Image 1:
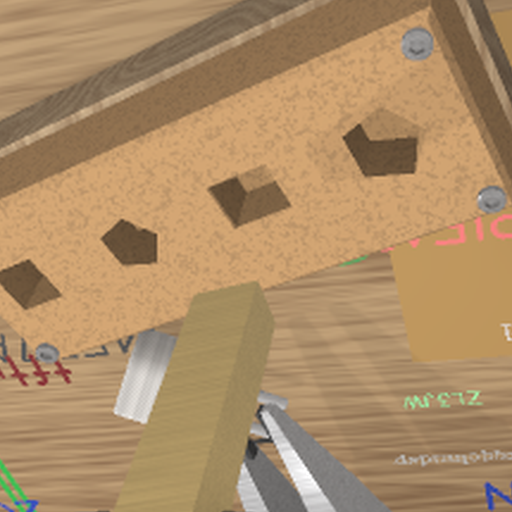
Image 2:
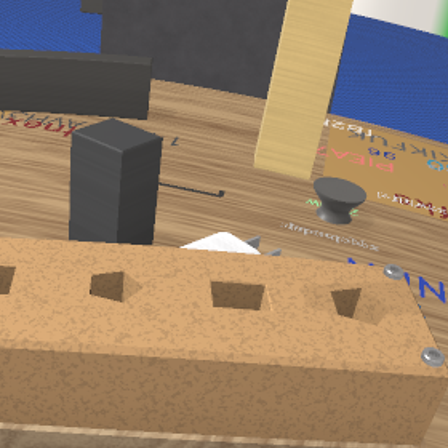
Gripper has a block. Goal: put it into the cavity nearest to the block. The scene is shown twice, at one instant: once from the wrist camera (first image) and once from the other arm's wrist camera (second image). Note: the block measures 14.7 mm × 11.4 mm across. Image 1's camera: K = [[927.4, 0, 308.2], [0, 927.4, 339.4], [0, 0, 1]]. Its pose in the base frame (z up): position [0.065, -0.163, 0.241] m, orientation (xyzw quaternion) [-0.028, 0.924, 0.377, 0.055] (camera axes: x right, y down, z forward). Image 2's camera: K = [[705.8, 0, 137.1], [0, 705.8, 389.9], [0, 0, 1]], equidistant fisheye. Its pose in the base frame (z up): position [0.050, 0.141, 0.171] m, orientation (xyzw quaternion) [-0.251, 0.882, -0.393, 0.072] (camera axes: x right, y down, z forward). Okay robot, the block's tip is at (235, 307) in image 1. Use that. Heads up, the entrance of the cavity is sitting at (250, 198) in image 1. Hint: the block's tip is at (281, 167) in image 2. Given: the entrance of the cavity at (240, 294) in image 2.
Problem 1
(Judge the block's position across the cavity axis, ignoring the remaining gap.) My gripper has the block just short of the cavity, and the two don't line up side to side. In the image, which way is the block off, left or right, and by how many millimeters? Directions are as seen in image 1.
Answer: Right, 3.4 mm
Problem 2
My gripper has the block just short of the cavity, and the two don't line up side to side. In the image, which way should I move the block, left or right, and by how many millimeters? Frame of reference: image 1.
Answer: Left, 3.4 mm
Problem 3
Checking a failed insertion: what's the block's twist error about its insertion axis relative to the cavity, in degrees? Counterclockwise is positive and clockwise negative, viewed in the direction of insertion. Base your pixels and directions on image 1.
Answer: -9°
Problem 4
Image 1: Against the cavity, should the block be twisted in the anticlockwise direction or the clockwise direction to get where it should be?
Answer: anticlockwise
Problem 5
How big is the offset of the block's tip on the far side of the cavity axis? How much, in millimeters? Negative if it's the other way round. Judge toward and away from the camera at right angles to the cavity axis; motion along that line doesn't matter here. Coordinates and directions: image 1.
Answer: -2.6
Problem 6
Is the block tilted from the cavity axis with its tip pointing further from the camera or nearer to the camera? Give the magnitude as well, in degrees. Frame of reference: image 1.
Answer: further, 7 degrees
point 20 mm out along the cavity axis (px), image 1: (236, 248)
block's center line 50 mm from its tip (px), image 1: (185, 471)
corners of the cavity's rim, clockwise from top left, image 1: (208, 188), (265, 165), (292, 207), (236, 228)
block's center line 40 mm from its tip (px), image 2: (314, 22)
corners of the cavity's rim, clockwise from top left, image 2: (211, 279), (265, 284), (271, 310), (214, 306)
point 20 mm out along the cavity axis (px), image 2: (251, 236)
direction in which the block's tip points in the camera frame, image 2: [-0.14, 0.79, 0.59]
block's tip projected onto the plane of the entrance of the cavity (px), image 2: (255, 296)
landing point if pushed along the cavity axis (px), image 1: (265, 193)
